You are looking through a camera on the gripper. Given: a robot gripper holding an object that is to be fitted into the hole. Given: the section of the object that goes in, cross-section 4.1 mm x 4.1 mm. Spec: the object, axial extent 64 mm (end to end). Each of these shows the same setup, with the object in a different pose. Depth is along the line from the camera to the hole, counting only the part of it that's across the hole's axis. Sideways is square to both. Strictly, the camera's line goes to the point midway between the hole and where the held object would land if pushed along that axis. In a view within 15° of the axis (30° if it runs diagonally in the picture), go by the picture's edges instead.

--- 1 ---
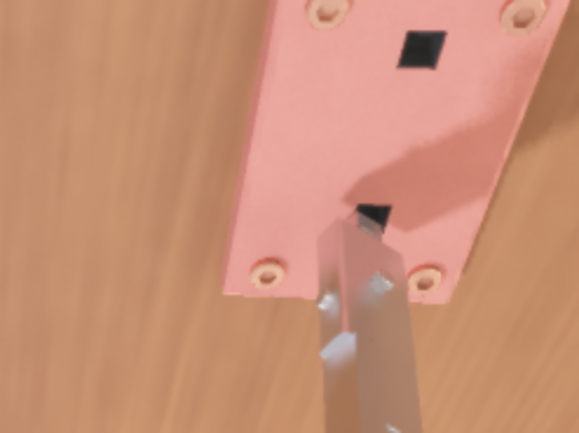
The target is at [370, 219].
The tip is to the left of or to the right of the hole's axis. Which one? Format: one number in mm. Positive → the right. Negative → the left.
-1.7

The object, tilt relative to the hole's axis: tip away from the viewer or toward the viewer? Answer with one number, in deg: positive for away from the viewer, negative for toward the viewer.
2.4

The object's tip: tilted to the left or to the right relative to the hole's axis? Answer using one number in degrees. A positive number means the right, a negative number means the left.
4.9

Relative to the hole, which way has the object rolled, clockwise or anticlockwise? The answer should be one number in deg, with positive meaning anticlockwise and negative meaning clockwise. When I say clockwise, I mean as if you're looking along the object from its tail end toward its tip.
-27.5
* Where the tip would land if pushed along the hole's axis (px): [356, 218]

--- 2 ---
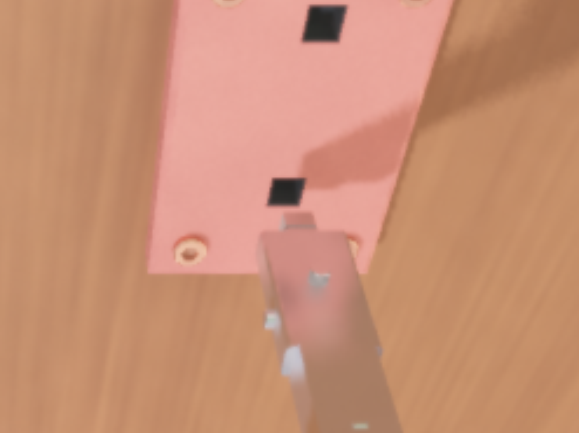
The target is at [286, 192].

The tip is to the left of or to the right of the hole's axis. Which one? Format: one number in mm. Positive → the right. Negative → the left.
0.0

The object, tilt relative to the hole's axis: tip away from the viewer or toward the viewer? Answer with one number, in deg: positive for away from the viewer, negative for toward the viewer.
0.0

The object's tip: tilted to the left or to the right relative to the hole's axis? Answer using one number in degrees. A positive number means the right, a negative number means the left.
0.0

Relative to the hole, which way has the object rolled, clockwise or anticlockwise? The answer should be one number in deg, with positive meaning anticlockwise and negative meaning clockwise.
0.0
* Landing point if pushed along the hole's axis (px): [286, 192]

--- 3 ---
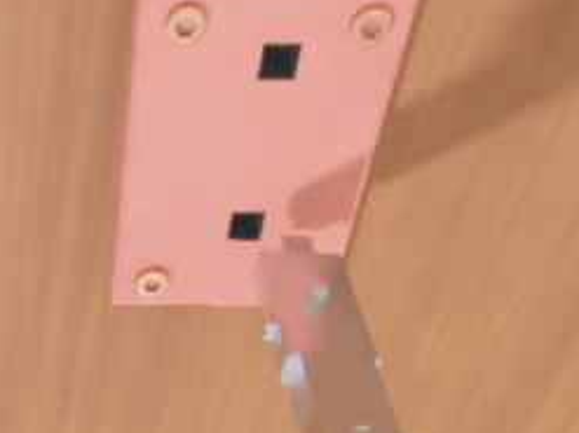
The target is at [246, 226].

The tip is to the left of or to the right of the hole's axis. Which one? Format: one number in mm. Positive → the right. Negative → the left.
5.3

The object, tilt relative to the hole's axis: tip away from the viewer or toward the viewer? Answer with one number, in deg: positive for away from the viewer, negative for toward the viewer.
3.4

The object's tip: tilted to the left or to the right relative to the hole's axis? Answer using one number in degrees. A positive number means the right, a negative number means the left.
-1.0

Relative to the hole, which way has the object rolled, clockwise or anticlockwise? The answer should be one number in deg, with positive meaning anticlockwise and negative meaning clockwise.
-3.4
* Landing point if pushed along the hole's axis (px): [286, 227]

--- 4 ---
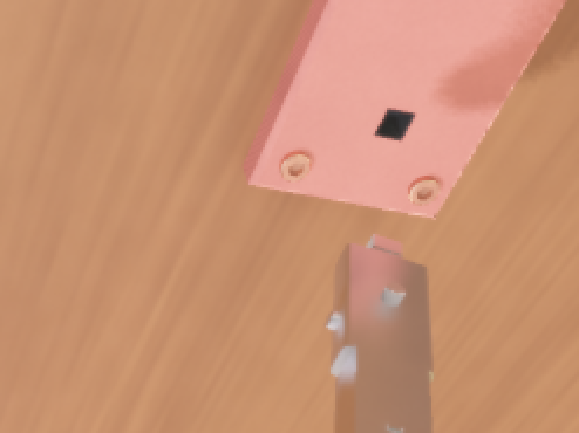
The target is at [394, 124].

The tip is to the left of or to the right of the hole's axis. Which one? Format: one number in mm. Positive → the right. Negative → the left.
-8.5

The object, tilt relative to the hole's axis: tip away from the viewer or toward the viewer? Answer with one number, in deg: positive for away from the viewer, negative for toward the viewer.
10.5

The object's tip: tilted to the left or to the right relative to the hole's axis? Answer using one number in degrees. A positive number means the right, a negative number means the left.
10.4

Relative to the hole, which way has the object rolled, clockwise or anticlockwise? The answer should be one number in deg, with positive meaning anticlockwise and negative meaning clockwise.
0.5
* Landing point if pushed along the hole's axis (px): [335, 137]
